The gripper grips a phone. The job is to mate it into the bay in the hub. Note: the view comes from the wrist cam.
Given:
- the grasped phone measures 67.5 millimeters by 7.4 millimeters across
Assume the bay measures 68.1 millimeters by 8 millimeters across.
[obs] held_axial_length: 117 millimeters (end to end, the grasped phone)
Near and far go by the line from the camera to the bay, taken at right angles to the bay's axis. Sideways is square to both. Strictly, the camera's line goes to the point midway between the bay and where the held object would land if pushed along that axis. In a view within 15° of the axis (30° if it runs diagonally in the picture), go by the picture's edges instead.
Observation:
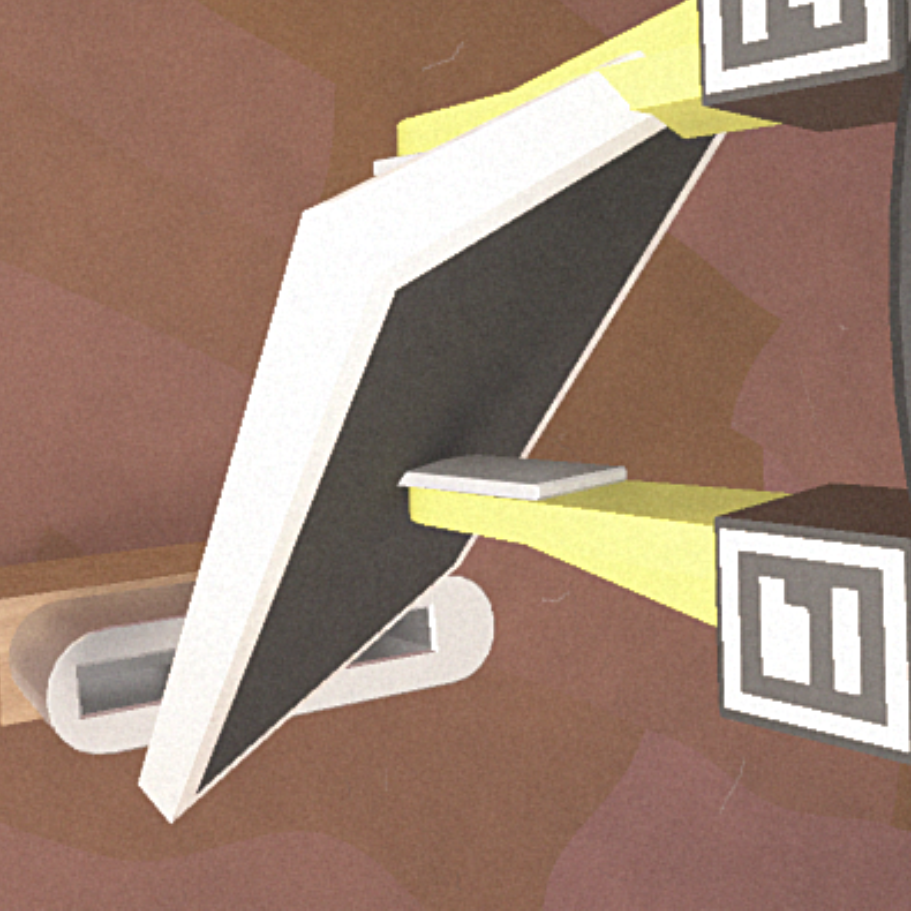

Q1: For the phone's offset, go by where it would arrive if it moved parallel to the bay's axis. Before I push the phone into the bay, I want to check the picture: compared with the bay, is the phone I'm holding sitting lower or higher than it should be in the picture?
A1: higher
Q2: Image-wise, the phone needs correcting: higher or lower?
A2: Lower
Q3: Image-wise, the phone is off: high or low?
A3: High
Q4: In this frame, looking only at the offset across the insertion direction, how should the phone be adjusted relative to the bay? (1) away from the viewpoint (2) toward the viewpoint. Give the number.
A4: 1
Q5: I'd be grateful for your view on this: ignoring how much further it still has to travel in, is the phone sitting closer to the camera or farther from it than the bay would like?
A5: closer
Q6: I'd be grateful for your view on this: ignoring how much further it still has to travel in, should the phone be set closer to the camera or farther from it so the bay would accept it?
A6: farther
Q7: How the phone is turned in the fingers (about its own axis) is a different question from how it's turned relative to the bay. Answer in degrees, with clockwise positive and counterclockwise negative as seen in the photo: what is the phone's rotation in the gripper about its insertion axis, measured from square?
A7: -30.9°
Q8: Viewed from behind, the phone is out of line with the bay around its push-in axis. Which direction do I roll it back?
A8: Clockwise
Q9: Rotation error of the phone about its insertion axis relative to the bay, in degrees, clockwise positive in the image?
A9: -28.9
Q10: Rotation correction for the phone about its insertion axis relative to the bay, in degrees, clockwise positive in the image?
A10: +28.9
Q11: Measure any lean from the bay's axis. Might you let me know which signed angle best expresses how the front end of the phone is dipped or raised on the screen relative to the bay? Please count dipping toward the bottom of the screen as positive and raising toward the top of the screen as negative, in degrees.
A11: +27.6°
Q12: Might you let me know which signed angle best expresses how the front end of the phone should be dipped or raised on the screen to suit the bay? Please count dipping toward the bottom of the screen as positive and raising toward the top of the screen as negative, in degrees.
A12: -27.6°
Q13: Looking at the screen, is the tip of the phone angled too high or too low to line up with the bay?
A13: Too low
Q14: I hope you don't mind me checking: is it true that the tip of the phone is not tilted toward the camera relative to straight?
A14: Yes
